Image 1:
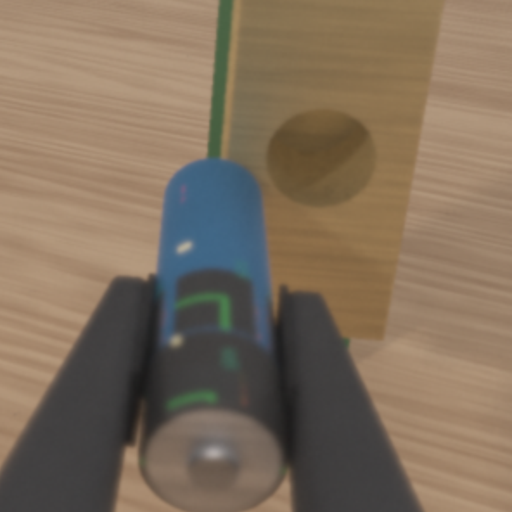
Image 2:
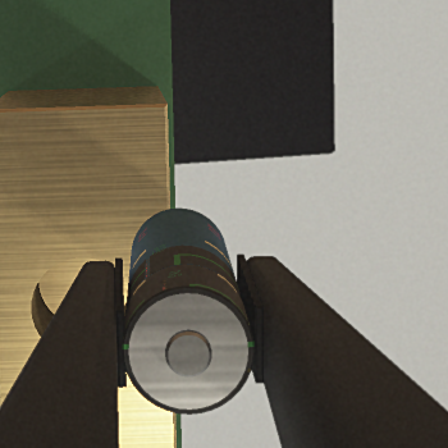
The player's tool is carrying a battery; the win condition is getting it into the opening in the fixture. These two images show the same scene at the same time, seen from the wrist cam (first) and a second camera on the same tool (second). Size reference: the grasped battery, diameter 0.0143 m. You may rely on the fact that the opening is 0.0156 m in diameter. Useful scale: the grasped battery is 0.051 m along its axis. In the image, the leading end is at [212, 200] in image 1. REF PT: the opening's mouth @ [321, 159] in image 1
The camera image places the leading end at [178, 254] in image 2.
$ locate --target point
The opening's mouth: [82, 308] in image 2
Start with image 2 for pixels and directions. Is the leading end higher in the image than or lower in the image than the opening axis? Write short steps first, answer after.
Leading end at [178, 254], opening at [82, 308]
Gap along the axis ≈ 0.4 mm
Pushed straight in, it lands at [178, 254]
Its miss has a component of 54.1 px up in the image
Scale that way ≈ 6.5 px/mm
Offset = 54.1 / 6.5 = 8.3 mm
Final answer: higher
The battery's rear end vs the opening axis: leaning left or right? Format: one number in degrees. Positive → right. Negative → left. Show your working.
Leading end at [178, 254]
50 mm back along its center line: [188, 351]
If it were straight, that would be at [204, 352]
The difference has a component of 16.4 px left
At about 9.29 px/mm, that's 16.4 / 9.29 = 1.8 mm
Its rear end leans asin(1.8 / 50) = 2° that way, so its leading end points right
Final answer: -2
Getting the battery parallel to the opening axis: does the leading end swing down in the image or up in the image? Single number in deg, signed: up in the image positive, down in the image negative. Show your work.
Leading end at [178, 254]
50 mm back along its center line: [188, 351]
If it were straight, that would be at [204, 352]
The difference has a component of 0.5 px up in the image
At about 9.03 px/mm, that's 0.5 / 9.03 = 0.1 mm
Its rear end leans asin(0.1 / 50) = 0° that way
Final answer: 0
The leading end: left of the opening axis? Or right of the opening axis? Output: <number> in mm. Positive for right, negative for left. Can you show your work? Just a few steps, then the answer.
Leading end at [178, 254], opening at [82, 308]
Gap along the axis ≈ 0.4 mm
Pushed straight in, it lands at [178, 254]
Its miss has a component of 96.1 px right
Scale that way ≈ 6.64 px/mm
Offset = 96.1 / 6.64 = 14.5 mm
Final answer: 14.5
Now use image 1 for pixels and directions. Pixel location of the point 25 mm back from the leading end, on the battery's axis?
[212, 304]
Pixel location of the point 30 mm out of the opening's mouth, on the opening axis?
[341, 281]
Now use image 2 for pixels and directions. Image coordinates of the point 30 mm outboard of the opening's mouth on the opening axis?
[76, 369]
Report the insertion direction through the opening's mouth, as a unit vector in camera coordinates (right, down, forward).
[0.00, -0.11, 0.99]
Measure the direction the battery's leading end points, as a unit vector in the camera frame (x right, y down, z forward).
[0.04, -0.11, 0.99]
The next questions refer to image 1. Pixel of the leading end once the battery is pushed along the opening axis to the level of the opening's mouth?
[212, 199]
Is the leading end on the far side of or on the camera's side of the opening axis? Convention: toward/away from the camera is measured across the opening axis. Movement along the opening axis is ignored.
far side
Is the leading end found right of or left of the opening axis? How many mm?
15.6 mm left
